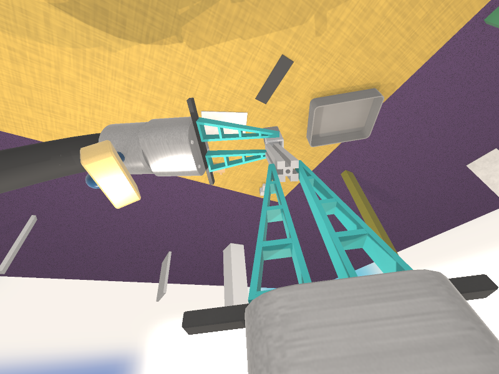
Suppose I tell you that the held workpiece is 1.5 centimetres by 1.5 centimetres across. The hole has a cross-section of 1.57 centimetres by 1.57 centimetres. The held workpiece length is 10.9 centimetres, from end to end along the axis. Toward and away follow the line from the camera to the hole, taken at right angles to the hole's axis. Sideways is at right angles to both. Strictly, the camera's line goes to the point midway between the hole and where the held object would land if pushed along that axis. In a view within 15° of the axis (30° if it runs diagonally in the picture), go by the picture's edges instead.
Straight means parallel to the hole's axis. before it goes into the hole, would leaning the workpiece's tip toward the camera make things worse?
no

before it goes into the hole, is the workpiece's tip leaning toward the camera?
no

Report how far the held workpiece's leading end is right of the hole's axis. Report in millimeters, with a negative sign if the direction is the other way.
-5

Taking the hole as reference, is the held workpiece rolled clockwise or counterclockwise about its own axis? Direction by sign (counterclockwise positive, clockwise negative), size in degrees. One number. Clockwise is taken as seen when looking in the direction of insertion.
-3.9

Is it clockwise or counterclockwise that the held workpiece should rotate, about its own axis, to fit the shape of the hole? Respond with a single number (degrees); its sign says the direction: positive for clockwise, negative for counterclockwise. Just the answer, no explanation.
-3.9

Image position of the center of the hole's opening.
(275, 147)

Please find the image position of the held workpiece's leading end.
(271, 150)

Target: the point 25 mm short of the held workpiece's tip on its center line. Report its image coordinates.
(274, 153)

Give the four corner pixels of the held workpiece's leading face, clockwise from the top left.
(265, 143), (277, 143), (278, 155), (265, 156)

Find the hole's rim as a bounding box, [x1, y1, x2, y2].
[268, 140, 282, 154]

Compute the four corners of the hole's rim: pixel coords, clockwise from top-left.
(268, 142), (282, 140), (282, 152), (269, 154)

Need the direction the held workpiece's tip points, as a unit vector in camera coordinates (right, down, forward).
[-0.01, -0.30, 0.95]

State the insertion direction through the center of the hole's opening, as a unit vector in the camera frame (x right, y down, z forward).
[-0.07, -0.61, 0.79]

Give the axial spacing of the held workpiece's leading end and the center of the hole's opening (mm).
3

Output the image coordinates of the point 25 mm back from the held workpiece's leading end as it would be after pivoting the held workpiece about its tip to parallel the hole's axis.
(275, 160)

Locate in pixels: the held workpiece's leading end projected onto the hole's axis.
(276, 149)

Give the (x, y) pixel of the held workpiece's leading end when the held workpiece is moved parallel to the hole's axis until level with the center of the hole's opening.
(271, 148)
